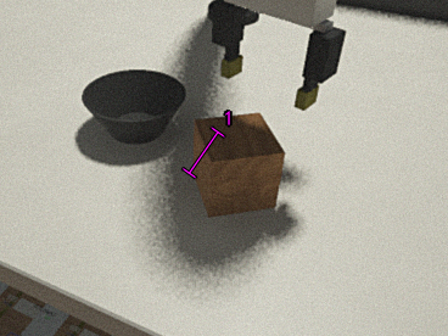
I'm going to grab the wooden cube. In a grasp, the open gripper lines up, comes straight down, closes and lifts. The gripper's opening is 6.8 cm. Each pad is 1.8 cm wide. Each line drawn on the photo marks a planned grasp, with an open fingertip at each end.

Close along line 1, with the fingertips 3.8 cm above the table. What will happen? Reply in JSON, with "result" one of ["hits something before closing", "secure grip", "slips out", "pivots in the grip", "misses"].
{"result": "slips out"}
